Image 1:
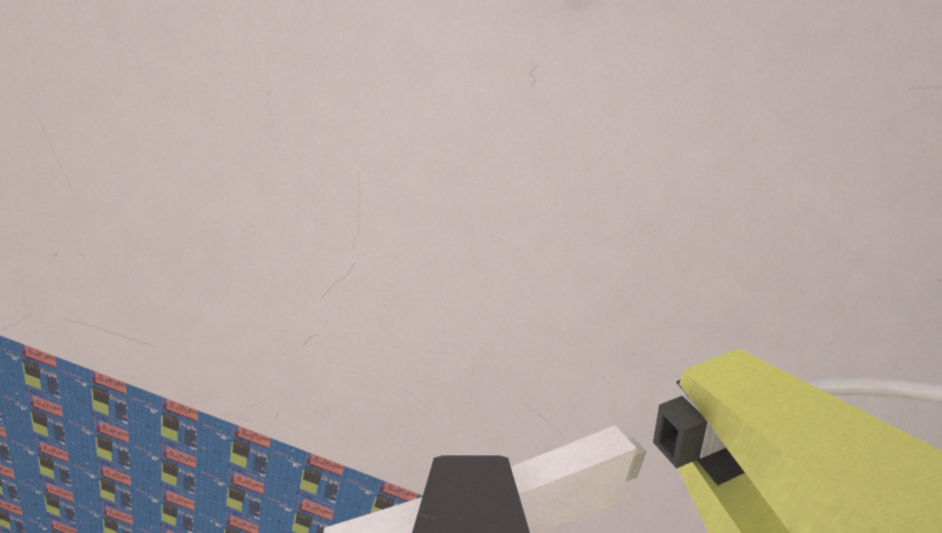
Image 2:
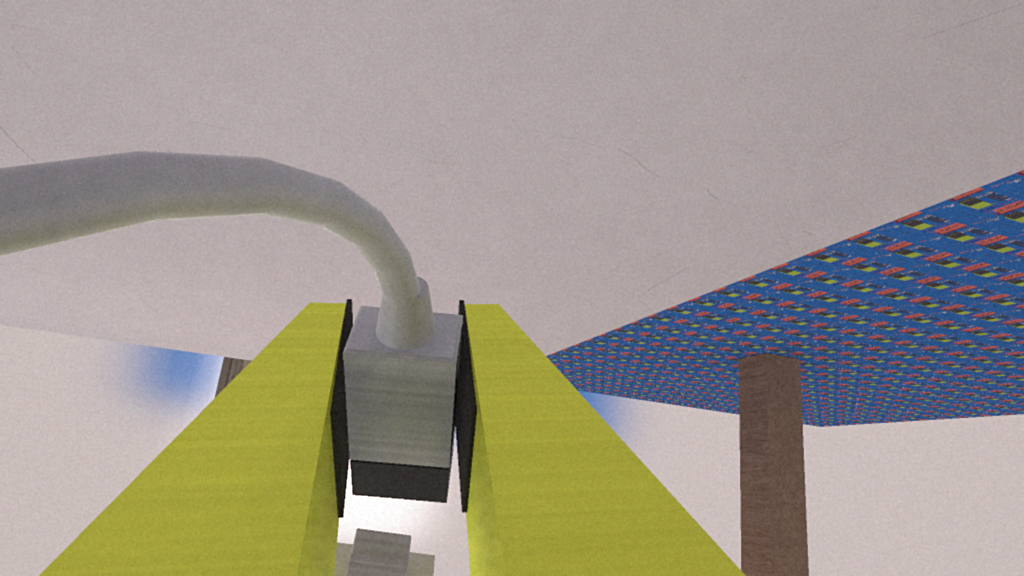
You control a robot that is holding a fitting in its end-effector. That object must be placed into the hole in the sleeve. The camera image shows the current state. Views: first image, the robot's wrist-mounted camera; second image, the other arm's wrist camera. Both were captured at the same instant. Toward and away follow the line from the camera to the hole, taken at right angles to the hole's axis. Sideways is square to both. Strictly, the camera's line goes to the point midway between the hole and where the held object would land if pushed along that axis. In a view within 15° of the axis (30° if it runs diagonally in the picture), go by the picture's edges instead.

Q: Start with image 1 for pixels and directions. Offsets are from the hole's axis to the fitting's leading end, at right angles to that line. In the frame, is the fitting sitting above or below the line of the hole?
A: Below

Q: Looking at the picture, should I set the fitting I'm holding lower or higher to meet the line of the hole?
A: higher

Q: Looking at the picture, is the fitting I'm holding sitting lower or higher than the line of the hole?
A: lower

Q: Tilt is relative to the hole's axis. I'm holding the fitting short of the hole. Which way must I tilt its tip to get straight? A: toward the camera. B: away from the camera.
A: A

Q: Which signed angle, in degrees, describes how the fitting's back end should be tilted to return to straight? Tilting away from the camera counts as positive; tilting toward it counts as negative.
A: +9.5°

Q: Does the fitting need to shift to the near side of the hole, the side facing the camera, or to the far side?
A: far

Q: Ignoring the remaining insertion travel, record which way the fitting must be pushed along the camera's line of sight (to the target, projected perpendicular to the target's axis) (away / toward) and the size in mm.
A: Away, 4.0 mm

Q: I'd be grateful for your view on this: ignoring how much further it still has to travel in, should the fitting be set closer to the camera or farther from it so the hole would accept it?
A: farther

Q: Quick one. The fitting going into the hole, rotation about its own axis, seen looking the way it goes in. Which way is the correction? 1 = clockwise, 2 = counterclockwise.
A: 2

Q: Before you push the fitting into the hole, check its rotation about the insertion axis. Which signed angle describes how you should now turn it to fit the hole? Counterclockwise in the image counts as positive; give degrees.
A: +2.5°

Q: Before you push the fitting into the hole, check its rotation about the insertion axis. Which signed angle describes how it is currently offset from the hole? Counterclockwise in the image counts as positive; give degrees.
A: -2.5°
